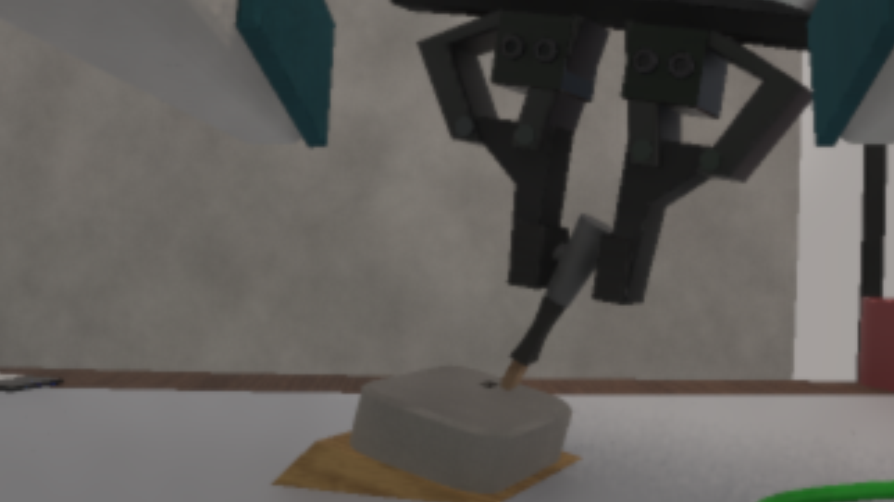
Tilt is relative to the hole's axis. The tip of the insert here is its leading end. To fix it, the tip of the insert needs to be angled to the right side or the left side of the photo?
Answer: It needs to be angled to the right side.
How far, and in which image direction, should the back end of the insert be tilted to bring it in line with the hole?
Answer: 14° to the left
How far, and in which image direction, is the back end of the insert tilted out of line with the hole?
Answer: 14° to the right
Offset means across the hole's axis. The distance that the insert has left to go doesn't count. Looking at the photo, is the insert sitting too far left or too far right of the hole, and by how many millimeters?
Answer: Too far right, 4.2 mm
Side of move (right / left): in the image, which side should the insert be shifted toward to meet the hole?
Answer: Left
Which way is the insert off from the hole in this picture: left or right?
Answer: right
